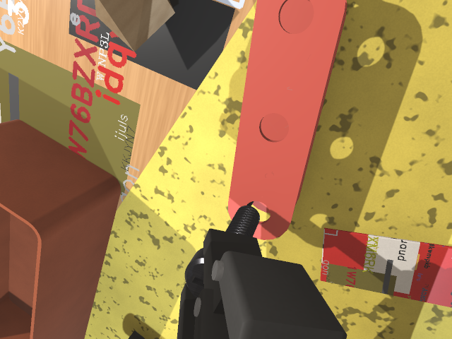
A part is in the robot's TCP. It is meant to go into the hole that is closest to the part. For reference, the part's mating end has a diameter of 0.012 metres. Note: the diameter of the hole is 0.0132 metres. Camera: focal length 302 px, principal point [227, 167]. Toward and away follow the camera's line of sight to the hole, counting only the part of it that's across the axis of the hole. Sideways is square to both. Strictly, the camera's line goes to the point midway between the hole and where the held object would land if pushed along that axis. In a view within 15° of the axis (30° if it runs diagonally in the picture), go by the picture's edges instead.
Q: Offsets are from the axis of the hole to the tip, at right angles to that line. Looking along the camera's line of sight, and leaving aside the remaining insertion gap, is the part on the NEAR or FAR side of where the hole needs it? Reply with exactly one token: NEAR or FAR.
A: NEAR
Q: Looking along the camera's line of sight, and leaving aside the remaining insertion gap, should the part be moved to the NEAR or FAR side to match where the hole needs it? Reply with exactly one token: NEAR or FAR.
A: FAR
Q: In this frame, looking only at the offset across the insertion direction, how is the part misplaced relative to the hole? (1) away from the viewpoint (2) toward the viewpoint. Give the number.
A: 2
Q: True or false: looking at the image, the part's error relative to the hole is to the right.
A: False
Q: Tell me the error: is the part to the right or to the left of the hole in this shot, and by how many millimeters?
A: To the left, 3.1 millimeters
